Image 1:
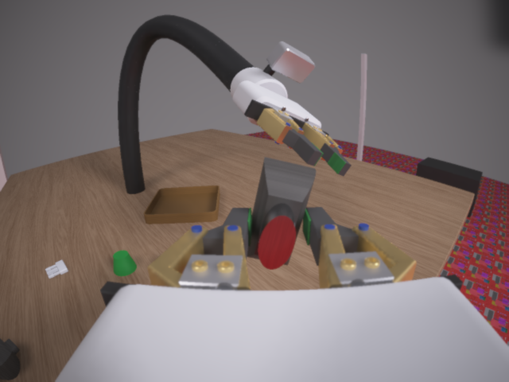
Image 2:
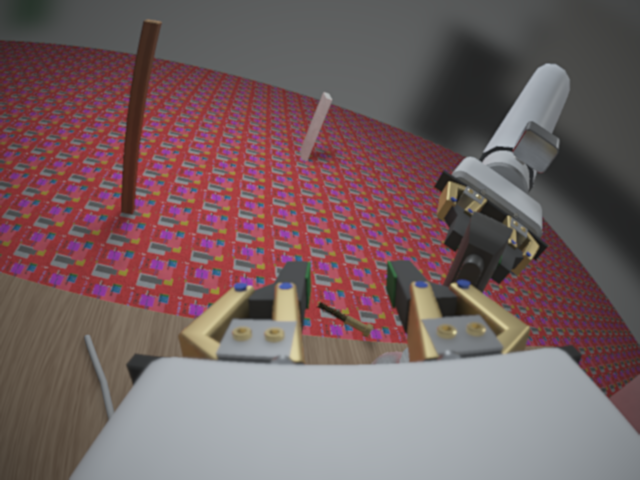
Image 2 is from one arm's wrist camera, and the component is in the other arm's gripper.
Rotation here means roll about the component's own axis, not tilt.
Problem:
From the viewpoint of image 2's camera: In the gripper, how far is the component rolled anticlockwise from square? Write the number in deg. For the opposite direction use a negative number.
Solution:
13
